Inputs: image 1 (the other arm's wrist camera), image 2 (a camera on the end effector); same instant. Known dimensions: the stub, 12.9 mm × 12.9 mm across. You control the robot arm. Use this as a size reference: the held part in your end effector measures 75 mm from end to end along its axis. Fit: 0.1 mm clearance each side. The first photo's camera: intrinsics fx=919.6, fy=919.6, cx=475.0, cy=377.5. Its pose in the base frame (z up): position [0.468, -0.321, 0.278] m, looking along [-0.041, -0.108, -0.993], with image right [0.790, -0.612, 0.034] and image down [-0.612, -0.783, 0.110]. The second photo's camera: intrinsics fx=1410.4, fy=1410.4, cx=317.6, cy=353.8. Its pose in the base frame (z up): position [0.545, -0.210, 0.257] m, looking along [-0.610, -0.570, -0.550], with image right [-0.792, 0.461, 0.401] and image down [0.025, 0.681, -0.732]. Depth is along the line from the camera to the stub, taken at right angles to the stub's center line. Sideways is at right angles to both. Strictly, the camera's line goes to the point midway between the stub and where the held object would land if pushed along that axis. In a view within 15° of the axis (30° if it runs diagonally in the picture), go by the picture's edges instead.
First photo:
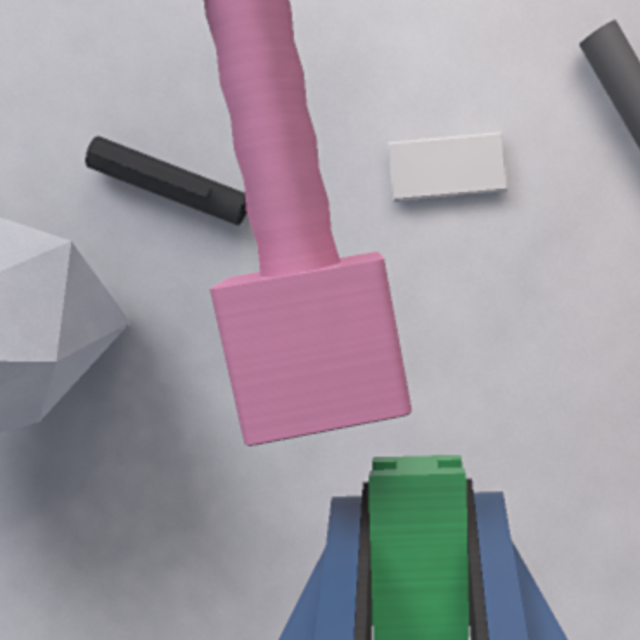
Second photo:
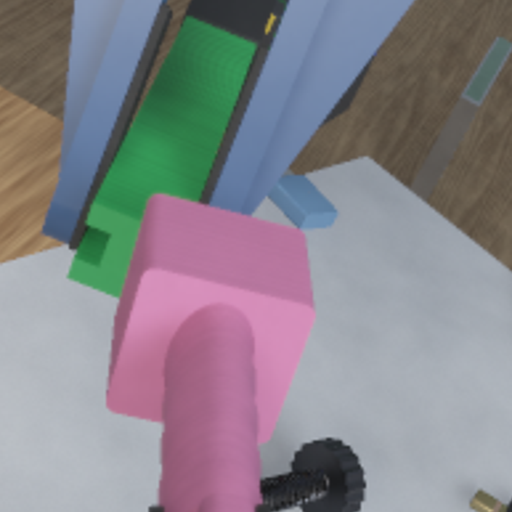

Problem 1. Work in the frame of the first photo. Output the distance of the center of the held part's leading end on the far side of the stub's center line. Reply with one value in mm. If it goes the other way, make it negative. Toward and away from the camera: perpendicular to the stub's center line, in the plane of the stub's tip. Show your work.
The first photo: leading end at (330, 413), stub at (417, 464)
The second photo: leading end at (208, 279), stub at (124, 258)
Let g be the gap along the axis, d the offset away from the first photo's camera, and s the offset to the right in the first photo
s ≈ -11.5 mm
In the first photo it looks 7.0 mm out along the axis: 0.98 g + 0.2 d + 0.01 s = 7.0
In the second photo it looks -1.9 mm out along the axis: 0.55 g + 0.83 d + 0.07 s = -1.9
Solving: g = 8.7 mm, d = -7.1 mm
Answer: -7.1
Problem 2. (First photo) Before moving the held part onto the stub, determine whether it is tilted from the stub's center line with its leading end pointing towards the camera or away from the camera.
away
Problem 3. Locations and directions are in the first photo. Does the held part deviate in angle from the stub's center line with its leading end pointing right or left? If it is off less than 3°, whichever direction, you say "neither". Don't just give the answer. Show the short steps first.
Leading end at (330, 413)
30 mm back along its center line: (283, 180)
If it were straight, that would be at (322, 178)
The difference has a component of 37.7 px left
At about 8.11 px/mm, that's 37.7 / 8.11 = 4.6 mm
Its tail end leans asin(4.6 / 30) = 9° that way, so its leading end points right
Answer: right
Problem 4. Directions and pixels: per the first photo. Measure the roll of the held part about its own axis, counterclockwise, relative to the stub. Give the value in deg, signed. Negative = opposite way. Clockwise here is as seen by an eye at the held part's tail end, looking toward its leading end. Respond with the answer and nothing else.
4
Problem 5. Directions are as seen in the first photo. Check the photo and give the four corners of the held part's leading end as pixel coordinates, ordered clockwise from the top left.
(258, 411), (402, 383), (413, 415), (243, 448)
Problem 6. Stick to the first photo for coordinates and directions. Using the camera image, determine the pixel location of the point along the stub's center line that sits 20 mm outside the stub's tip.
(413, 322)
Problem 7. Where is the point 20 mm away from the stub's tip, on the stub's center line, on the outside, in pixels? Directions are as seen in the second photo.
(89, 340)
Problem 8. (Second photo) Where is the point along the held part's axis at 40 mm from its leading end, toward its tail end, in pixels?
(209, 470)
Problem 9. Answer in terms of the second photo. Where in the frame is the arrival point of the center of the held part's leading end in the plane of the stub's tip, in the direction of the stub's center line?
(219, 245)
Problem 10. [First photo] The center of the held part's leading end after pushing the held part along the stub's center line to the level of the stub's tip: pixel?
(332, 479)
